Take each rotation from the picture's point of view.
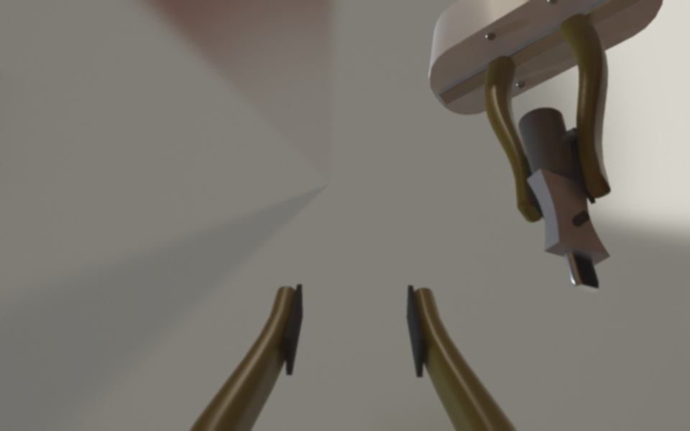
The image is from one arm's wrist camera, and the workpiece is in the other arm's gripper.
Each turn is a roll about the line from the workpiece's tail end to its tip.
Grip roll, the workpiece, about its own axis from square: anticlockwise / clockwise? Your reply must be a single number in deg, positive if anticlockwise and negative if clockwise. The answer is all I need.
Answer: 25.1

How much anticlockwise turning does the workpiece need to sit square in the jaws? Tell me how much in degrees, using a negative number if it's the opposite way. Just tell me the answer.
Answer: -25.1
